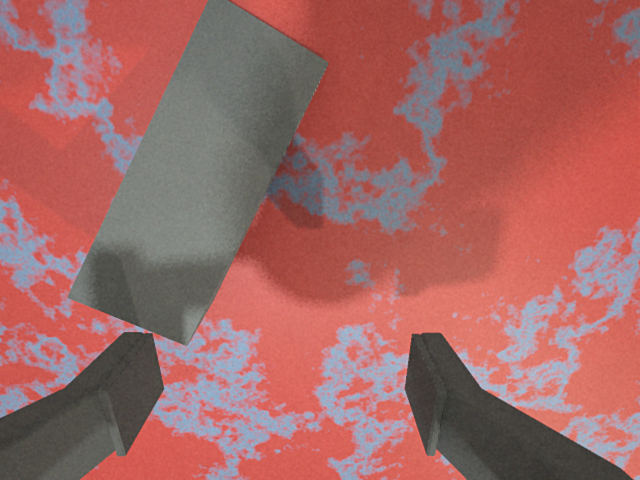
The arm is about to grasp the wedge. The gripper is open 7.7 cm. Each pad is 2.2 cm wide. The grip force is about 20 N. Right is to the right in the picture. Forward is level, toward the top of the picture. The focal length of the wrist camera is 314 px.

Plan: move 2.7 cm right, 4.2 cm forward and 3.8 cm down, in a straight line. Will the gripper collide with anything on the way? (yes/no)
yes

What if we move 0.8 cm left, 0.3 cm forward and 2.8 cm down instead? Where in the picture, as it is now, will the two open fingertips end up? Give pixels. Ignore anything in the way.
[172, 302] and [369, 303]

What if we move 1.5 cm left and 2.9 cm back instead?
[129, 429] and [354, 429]
